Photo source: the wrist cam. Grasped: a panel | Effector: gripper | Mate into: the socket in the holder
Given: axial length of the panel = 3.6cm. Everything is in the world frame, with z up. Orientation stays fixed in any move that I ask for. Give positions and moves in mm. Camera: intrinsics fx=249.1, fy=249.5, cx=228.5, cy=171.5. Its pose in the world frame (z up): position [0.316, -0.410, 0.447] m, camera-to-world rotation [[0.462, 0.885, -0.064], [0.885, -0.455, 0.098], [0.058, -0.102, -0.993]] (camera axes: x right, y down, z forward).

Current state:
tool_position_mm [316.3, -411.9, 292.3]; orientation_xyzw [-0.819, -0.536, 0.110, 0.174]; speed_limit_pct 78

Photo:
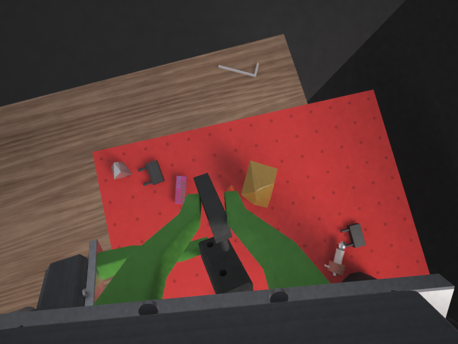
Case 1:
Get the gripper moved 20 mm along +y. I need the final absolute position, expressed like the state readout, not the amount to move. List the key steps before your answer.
Now at [316.3, -411.9, 292.3]
Move by [0.0, 20.0, 0.0]
x: 316.3 + 0.0 = 316.3
y: -411.9 + 20.0 = -391.9
z: 292.3 + 0.0 = 292.3
So: [316.3, -391.9, 292.3]

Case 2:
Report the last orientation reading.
[-0.819, -0.536, 0.110, 0.174]
